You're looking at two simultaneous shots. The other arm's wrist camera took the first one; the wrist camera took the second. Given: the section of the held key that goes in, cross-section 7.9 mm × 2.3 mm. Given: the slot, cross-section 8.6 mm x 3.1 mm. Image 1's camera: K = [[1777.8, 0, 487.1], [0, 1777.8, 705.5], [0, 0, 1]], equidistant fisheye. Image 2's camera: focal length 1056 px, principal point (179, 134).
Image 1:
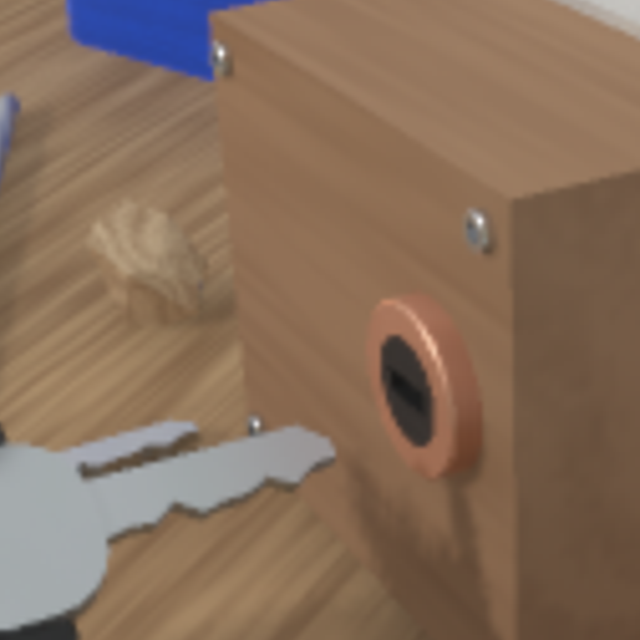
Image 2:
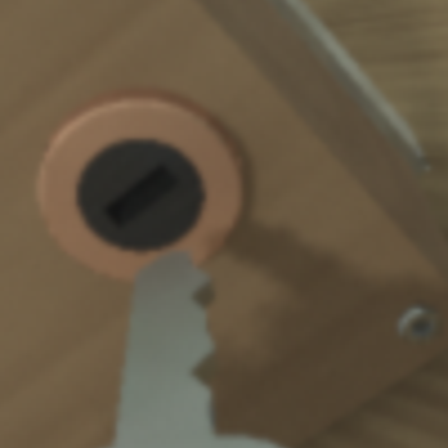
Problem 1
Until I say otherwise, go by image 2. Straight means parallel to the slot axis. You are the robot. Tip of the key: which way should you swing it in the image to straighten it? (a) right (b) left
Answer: b
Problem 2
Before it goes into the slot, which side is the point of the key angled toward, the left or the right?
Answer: It's angled toward the right.
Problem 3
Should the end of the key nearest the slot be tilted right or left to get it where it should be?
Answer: left
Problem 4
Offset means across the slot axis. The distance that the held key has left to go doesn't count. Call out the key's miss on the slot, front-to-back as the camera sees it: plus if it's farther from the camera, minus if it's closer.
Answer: +1 mm
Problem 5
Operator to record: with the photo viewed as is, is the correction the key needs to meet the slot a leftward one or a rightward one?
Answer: Leftward
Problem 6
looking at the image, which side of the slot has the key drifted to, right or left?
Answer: right
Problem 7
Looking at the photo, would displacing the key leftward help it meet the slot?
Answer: Yes
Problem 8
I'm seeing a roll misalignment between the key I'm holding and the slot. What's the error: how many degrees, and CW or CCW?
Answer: 31.5° CW
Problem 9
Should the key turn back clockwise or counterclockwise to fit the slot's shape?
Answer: counterclockwise
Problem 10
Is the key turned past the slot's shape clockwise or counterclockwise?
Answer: clockwise
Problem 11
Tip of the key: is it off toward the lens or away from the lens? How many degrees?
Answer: Away from the lens, 1.8°
